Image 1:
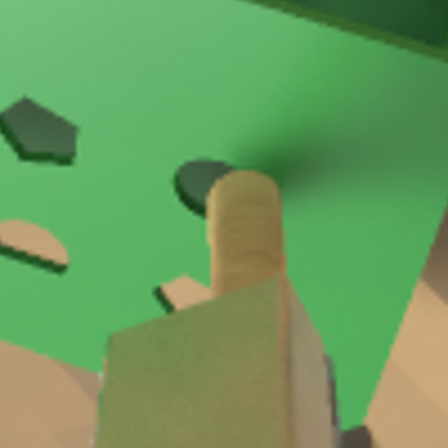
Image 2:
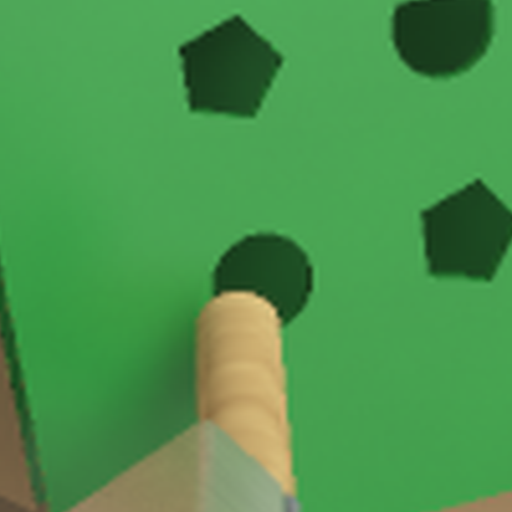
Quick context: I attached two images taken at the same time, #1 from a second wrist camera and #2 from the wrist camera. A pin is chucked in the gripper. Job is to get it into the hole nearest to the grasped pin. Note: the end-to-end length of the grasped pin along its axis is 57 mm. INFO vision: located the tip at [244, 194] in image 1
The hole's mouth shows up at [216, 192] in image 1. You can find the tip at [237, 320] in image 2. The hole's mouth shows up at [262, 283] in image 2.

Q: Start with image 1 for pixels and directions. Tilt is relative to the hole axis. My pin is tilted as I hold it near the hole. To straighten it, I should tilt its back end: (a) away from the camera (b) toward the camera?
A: a
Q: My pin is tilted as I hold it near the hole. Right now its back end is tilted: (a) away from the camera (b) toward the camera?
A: b
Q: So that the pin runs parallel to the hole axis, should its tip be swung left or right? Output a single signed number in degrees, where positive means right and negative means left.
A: 14
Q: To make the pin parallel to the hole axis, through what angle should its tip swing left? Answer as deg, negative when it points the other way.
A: -14
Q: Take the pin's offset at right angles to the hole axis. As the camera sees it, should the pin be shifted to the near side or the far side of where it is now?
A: the far side
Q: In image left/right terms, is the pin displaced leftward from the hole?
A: No
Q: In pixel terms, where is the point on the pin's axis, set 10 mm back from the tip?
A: [247, 254]
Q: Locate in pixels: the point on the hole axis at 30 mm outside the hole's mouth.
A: [123, 424]
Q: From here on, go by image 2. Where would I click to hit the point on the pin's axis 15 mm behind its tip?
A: [243, 426]
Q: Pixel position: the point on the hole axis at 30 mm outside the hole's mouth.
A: [372, 409]
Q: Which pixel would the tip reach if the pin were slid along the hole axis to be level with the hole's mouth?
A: [234, 315]
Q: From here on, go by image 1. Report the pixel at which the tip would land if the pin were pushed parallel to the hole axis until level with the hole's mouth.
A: [247, 186]
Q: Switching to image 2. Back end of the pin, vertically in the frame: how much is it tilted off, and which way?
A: 16°, down
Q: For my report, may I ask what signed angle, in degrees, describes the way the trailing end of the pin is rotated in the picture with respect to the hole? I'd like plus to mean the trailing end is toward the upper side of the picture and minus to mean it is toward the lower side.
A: -16°
